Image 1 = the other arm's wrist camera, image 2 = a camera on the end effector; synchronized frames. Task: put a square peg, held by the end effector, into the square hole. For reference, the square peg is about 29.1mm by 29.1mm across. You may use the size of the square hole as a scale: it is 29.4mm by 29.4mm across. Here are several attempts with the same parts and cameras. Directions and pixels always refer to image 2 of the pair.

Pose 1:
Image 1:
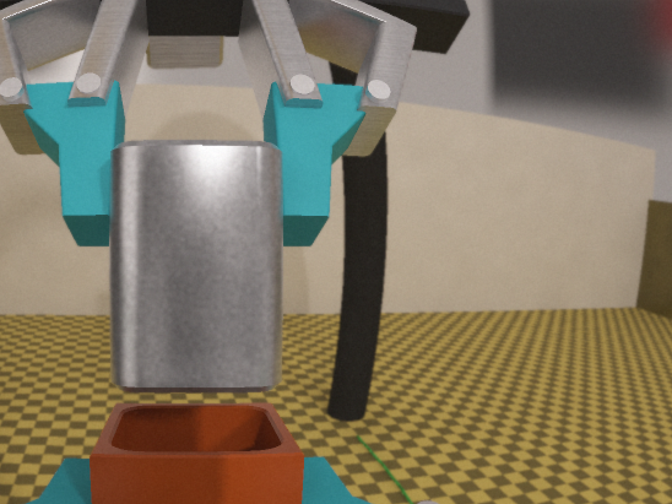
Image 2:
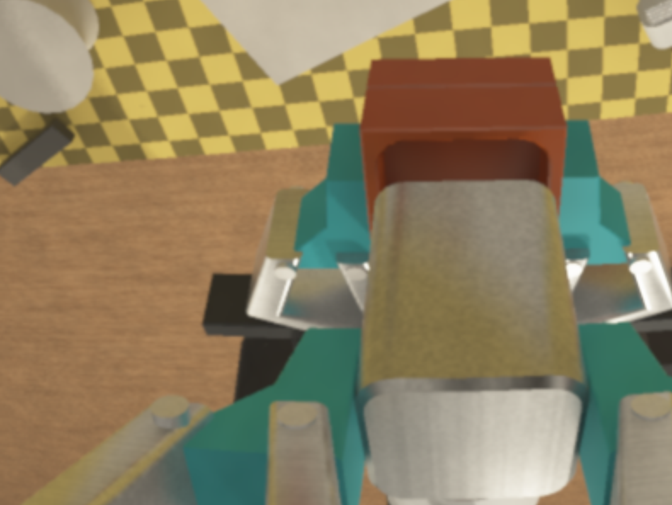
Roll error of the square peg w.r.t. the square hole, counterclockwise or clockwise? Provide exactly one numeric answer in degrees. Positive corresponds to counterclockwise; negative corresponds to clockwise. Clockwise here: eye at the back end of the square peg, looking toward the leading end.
0

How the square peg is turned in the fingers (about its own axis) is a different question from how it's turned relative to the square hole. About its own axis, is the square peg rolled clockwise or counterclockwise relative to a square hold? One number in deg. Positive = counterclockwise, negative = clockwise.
0

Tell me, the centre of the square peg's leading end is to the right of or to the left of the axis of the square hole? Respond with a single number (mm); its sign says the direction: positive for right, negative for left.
0.0

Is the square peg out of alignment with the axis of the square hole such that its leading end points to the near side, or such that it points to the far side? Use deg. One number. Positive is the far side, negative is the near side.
0

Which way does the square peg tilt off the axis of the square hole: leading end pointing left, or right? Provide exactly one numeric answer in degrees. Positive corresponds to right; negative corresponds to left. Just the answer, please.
0

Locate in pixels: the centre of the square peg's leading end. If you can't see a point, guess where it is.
x=465, y=245

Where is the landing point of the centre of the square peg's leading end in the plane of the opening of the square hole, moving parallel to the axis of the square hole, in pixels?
x=463, y=209

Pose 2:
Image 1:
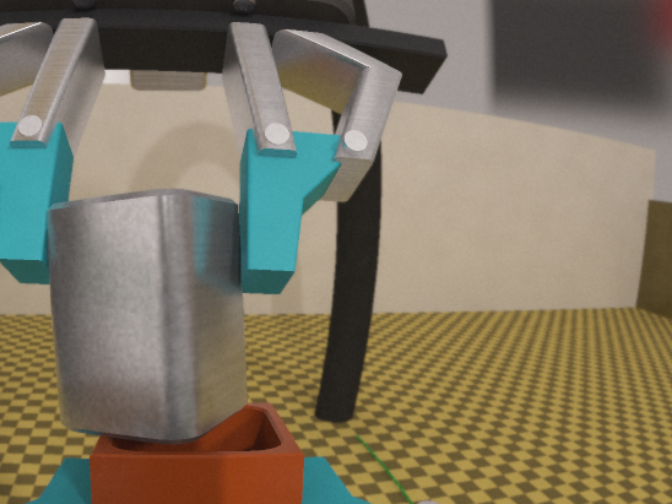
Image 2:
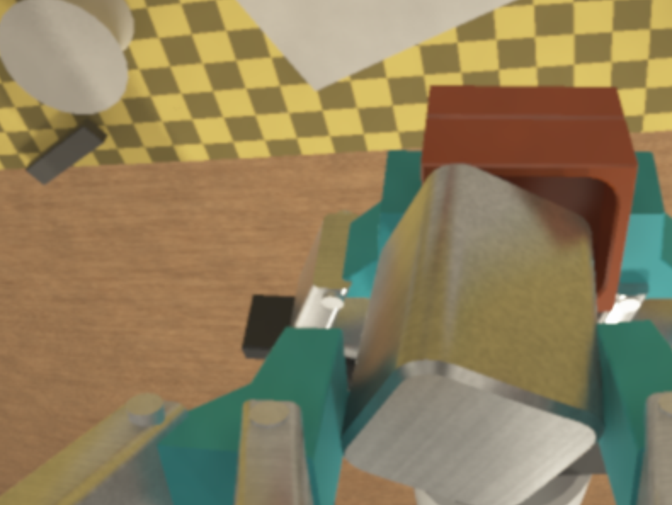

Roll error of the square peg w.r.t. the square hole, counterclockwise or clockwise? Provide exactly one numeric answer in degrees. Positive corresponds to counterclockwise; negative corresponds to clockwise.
-27

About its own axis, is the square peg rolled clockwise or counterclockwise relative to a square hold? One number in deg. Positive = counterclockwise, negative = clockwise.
-27

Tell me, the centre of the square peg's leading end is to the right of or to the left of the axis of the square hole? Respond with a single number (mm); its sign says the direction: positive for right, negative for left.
-7.2

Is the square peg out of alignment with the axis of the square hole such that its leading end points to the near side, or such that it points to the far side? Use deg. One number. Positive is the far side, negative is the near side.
0

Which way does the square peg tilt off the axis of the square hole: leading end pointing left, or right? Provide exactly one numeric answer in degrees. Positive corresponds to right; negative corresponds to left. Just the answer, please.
3

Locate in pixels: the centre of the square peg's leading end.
x=483, y=244

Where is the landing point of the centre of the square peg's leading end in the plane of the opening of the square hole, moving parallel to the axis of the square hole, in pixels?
x=483, y=240

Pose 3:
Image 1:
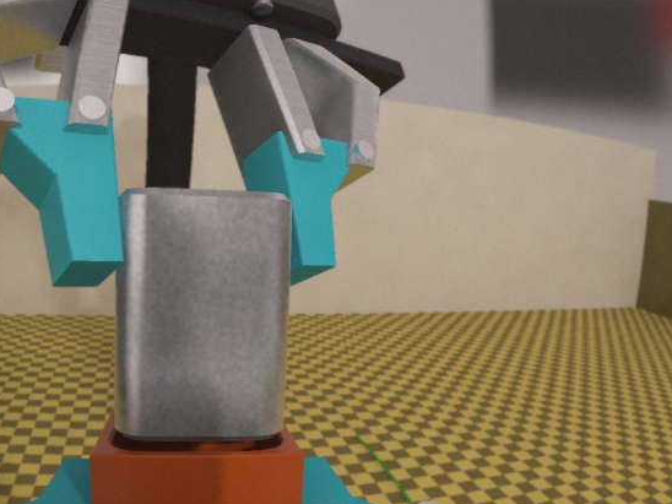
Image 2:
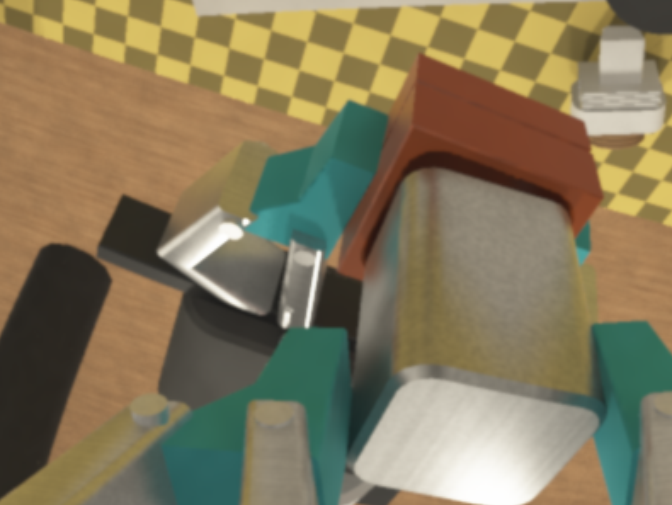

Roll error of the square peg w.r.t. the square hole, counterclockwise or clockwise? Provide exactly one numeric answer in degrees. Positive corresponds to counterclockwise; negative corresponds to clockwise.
4

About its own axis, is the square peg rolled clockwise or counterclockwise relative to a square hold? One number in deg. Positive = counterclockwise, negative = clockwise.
-22

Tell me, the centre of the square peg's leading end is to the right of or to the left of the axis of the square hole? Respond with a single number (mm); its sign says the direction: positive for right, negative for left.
-0.1

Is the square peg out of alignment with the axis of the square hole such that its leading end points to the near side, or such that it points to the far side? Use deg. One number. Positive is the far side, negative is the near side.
-1

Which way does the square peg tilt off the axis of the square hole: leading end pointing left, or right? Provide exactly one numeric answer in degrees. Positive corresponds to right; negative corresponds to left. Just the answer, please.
-1

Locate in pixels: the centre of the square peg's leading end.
x=465, y=245

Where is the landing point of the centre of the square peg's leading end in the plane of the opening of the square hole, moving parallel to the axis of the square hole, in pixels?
x=465, y=239

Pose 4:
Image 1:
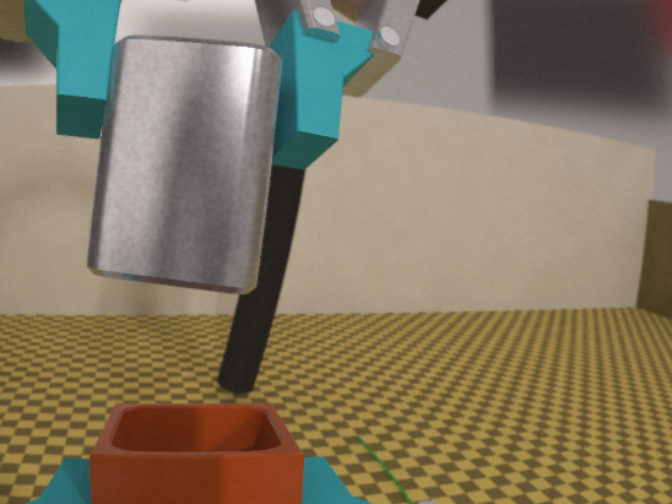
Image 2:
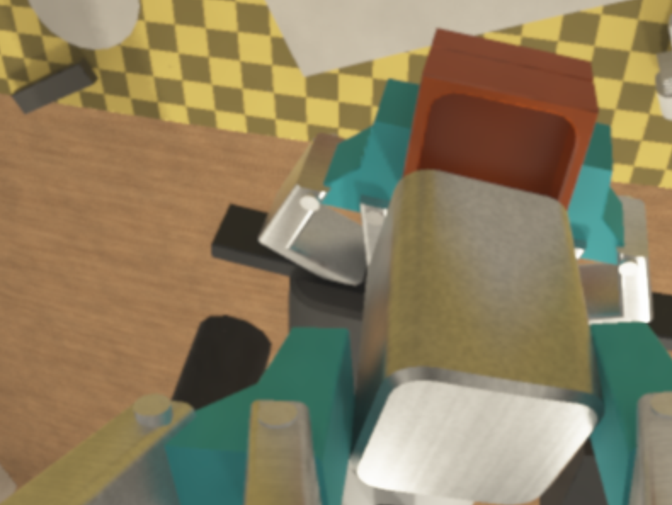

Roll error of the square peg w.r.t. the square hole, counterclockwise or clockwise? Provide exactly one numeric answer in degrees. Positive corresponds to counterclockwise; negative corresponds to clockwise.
-7

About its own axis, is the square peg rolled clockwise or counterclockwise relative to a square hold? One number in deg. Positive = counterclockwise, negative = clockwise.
-18

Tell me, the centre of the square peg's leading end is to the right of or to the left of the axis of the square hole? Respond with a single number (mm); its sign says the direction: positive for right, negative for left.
-3.3

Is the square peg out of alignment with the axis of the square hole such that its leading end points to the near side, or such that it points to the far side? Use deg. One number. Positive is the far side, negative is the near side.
-5

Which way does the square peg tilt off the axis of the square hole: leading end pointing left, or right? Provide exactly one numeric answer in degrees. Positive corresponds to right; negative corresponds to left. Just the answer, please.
-6

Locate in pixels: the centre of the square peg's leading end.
x=465, y=245

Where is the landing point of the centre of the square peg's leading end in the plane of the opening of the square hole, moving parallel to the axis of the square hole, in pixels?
x=476, y=161
